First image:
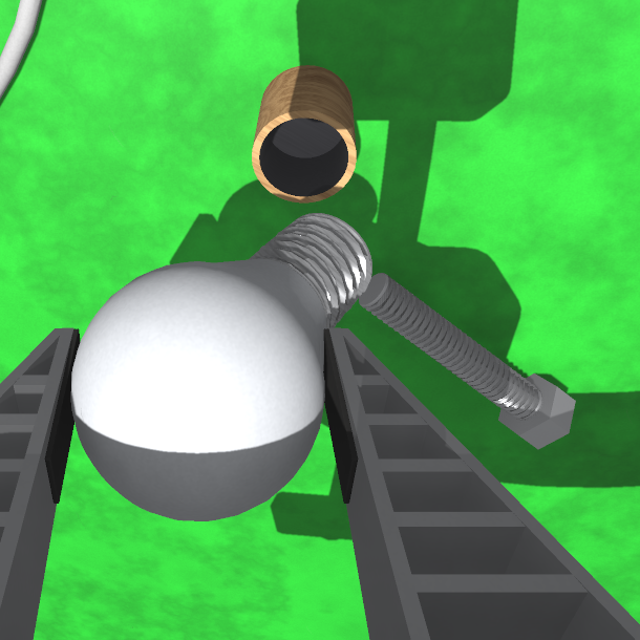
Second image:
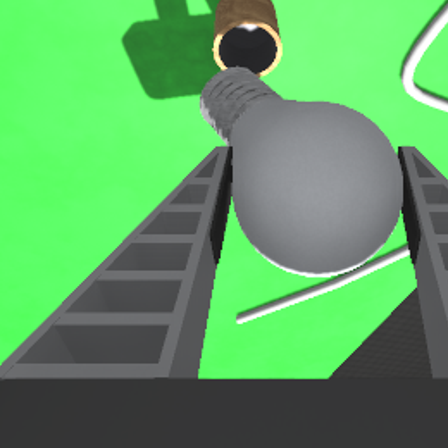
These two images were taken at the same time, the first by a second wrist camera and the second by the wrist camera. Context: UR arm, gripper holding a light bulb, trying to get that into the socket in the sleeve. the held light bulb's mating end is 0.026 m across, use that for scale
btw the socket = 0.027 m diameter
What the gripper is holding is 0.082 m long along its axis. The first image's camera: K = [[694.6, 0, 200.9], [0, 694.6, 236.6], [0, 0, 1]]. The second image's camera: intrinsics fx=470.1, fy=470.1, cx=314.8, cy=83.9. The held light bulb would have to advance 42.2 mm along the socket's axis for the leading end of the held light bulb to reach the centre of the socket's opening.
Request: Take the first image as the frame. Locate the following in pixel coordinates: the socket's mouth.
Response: (303, 158)
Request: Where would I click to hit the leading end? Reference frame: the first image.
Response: (328, 255)
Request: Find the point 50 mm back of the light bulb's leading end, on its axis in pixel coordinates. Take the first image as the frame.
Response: (217, 367)
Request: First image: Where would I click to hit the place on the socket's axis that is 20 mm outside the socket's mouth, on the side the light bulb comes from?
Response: (301, 192)
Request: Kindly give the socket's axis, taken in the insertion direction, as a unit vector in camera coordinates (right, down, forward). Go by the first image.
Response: [0.15, -0.56, 0.81]
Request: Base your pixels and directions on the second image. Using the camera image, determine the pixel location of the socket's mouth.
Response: (248, 50)
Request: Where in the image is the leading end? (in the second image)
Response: (229, 95)
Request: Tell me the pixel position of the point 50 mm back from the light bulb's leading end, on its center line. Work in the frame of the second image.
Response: (304, 172)
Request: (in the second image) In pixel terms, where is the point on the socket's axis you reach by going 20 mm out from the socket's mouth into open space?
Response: (249, 73)
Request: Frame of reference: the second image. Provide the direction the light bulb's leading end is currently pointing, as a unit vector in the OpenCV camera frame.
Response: [-0.59, -0.46, 0.66]
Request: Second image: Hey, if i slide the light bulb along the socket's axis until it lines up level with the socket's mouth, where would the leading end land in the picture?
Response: (229, 42)
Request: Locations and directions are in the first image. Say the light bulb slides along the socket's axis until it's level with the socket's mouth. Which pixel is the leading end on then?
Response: (328, 175)
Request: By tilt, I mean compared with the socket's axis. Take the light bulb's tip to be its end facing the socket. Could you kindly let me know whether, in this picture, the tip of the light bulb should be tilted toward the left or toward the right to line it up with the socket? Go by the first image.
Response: The tip should be tilted toward the left.
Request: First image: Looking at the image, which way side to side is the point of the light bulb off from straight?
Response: Right
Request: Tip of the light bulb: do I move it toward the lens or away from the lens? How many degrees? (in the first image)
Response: Toward the lens, 2.7°
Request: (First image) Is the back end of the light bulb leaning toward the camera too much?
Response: Yes
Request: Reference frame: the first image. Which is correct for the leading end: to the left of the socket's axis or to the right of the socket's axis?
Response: right
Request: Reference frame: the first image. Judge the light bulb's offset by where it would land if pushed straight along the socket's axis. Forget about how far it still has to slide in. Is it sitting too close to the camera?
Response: No
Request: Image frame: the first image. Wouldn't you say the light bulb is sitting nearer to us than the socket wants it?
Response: No
